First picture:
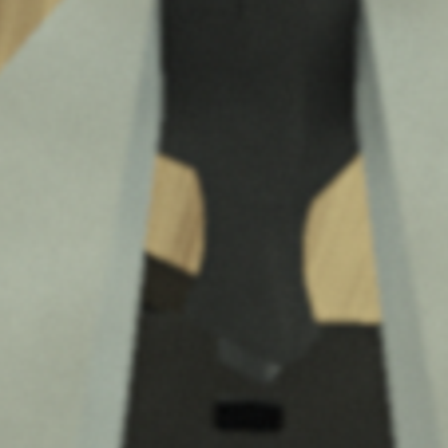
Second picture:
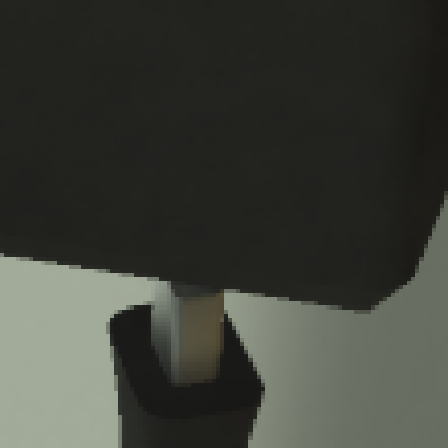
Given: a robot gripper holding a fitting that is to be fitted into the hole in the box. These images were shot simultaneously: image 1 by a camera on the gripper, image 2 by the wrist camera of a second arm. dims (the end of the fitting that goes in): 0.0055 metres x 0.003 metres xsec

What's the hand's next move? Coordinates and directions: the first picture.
Turn the fitting 32 degrees anticlockwise, as seen from its rear end. Then slide it straight in.
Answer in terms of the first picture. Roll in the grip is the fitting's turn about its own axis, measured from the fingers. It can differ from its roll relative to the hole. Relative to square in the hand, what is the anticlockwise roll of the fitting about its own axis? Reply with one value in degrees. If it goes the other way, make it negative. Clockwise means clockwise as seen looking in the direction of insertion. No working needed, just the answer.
-32
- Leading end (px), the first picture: (248, 362)
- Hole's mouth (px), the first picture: (248, 414)
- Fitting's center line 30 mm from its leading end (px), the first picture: (259, 79)
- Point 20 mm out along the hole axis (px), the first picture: (247, 235)
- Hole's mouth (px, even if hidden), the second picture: (199, 168)
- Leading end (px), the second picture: (189, 272)
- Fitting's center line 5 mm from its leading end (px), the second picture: (184, 356)
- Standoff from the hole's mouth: 6.2 mm
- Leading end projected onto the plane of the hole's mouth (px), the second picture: (196, 167)
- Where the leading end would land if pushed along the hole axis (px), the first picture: (249, 416)
